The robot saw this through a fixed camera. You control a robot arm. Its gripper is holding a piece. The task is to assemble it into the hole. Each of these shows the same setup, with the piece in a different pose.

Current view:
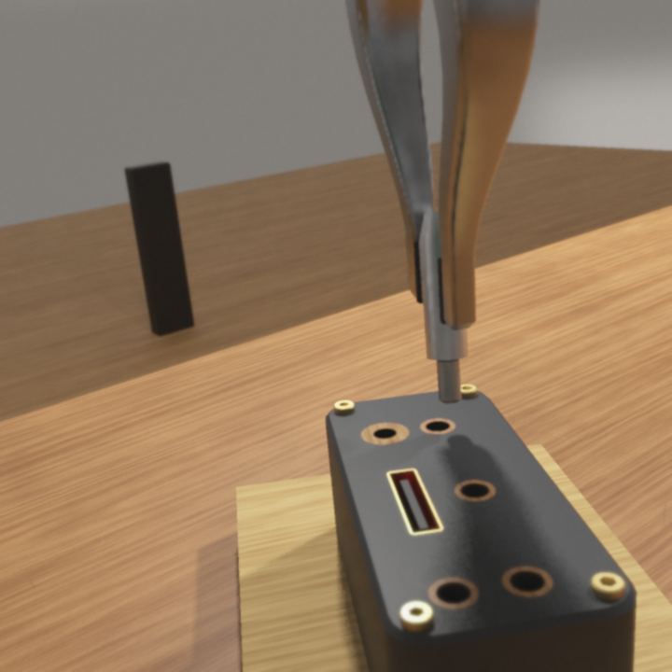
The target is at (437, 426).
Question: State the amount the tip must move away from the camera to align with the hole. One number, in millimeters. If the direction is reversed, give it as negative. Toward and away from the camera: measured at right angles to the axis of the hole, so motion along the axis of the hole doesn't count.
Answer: 0.8

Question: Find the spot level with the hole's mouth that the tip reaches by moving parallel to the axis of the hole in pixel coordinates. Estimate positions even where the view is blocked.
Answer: (451, 427)

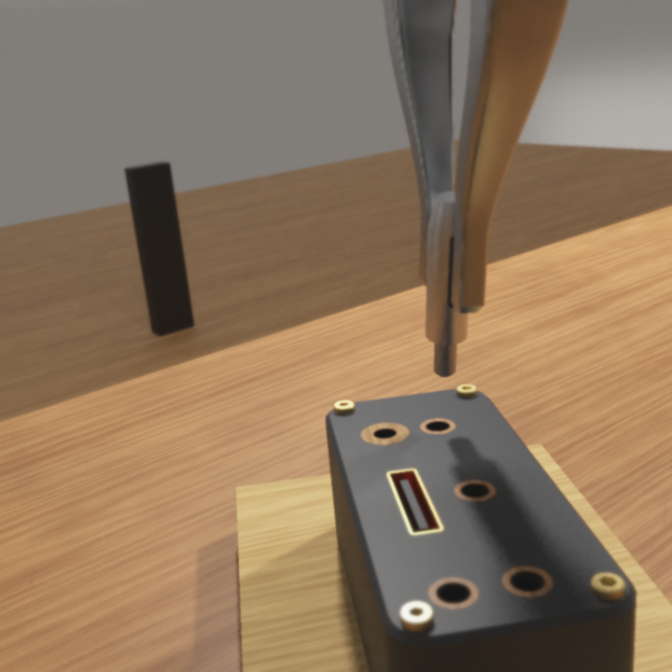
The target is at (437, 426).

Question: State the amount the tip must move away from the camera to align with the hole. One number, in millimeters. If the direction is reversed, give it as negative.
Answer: -4.2

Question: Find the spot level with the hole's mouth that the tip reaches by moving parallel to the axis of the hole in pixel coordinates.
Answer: (446, 418)
